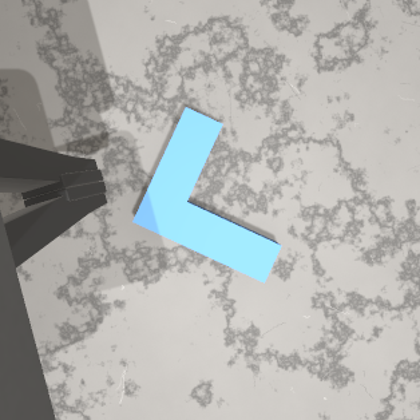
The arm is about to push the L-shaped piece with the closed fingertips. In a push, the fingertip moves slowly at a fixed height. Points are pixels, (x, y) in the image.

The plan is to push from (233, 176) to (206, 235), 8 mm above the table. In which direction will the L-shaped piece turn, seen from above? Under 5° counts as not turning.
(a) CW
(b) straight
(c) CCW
a
